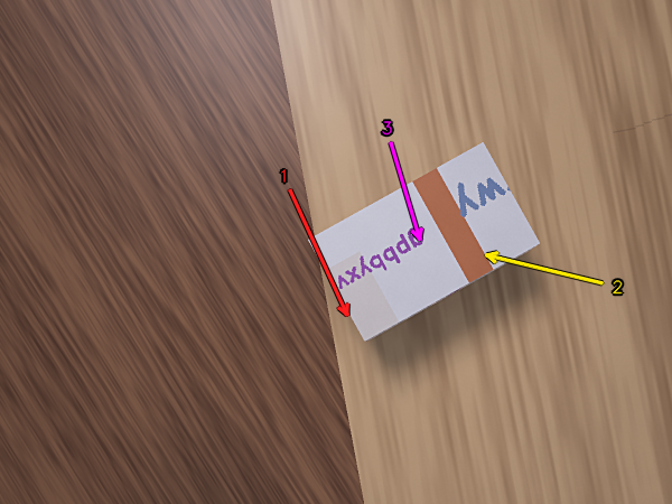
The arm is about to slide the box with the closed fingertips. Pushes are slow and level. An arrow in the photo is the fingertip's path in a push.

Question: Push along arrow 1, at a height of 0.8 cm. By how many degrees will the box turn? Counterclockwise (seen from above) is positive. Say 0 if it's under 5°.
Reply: 38

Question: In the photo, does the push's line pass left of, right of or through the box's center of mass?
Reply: Left of it

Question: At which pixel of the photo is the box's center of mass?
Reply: (423, 246)

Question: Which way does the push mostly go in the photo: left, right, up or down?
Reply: down

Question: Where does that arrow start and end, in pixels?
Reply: From (290, 190) to (346, 314)
